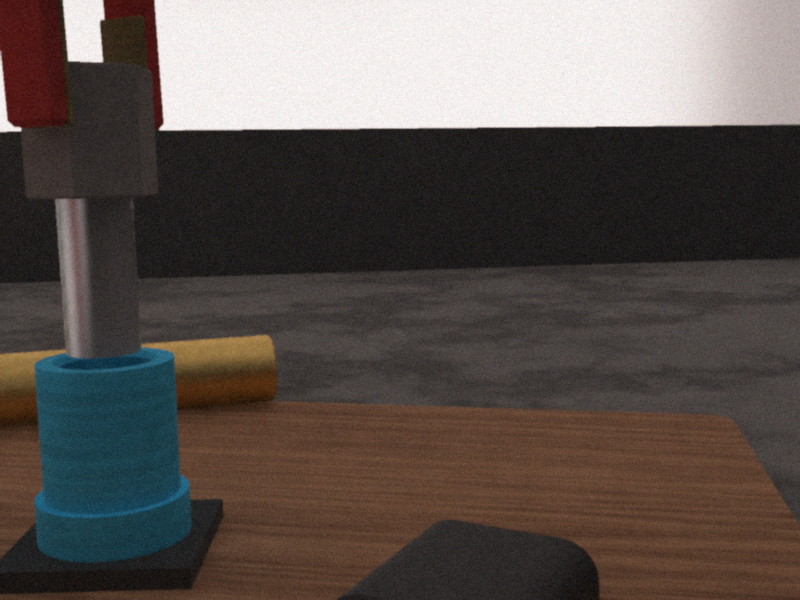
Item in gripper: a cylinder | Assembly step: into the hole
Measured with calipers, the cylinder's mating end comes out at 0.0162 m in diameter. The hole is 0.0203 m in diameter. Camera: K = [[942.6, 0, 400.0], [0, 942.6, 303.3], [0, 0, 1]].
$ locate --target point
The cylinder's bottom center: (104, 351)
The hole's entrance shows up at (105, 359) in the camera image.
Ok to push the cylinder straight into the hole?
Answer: Yes. It's lined up and straight, so push it straight in.
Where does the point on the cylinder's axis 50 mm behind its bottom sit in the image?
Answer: (89, 124)
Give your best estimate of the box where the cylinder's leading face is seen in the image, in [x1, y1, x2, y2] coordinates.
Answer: [66, 344, 141, 358]
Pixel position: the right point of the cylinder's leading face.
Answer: (141, 348)
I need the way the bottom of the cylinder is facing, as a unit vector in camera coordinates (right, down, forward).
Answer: [0.02, 0.99, 0.14]
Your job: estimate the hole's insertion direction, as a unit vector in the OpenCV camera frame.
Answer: [0.02, 0.99, 0.14]
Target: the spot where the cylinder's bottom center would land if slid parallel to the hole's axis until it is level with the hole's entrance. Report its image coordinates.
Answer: (104, 360)
